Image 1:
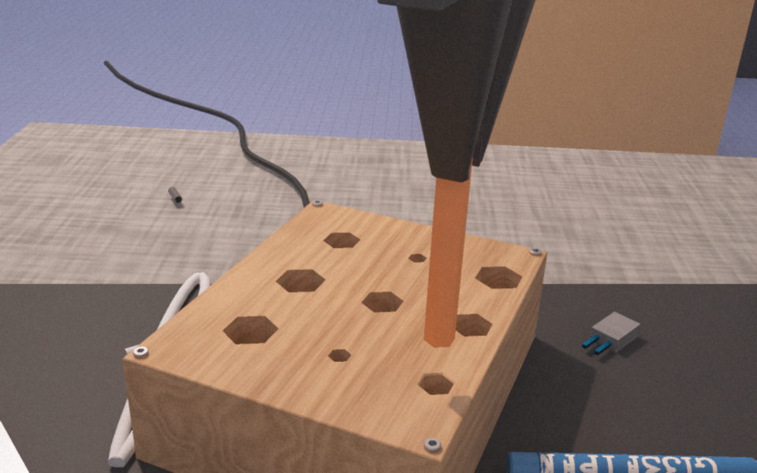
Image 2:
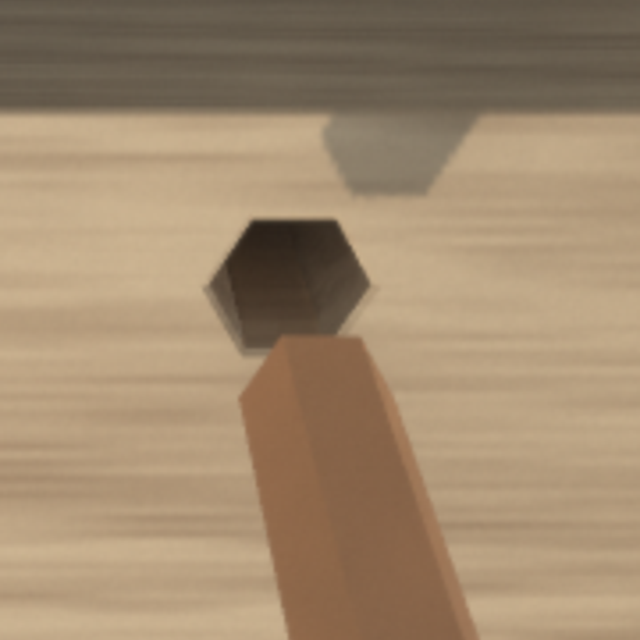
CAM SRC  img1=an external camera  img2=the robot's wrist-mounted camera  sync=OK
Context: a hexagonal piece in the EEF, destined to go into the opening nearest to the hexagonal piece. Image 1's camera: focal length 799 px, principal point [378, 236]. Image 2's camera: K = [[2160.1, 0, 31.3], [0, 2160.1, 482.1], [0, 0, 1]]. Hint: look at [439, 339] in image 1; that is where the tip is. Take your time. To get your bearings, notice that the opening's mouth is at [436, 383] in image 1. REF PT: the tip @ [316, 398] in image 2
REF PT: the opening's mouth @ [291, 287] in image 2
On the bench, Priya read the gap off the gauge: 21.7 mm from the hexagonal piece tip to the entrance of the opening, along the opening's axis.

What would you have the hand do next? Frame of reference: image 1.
It's lined up and straight, so slide it straight in.

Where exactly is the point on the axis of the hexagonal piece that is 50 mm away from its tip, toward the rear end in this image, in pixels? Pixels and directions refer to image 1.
[449, 227]

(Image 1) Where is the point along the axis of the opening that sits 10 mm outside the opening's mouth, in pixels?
[438, 363]

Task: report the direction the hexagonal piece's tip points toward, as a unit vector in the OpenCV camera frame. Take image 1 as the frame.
[-0.04, 0.89, 0.46]

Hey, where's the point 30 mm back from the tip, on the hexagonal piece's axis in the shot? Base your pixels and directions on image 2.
[369, 587]

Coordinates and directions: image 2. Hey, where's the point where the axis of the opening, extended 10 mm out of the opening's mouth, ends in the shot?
[304, 332]

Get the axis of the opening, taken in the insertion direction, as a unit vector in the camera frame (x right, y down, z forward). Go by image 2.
[-0.01, -0.47, 0.88]

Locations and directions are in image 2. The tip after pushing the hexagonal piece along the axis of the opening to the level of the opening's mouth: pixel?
[285, 293]

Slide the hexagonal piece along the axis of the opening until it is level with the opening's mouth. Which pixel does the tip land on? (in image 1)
[435, 382]
